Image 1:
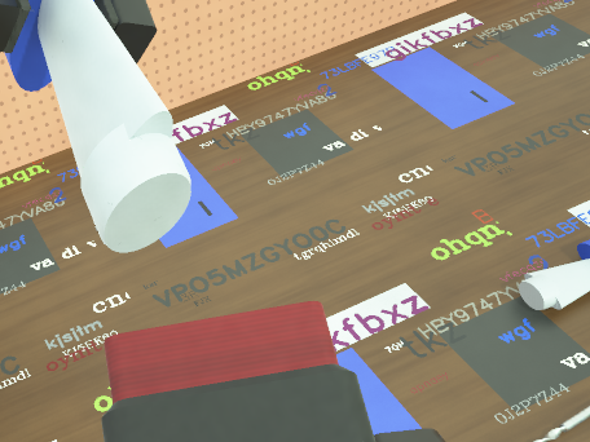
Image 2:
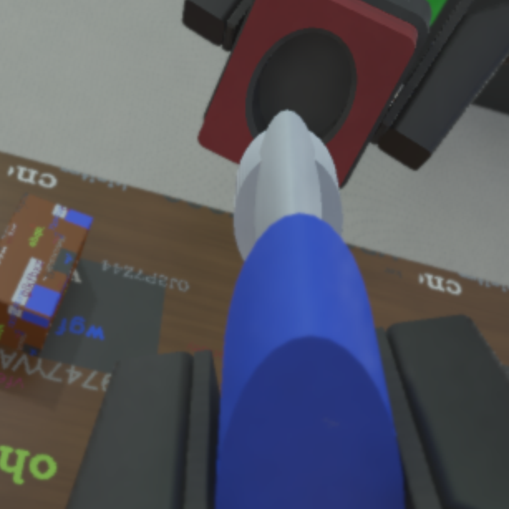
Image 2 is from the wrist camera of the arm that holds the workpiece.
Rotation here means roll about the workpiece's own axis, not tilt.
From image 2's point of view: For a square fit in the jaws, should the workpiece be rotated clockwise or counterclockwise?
counterclockwise

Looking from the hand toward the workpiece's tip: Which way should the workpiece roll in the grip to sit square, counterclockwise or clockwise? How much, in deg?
counterclockwise, 7°
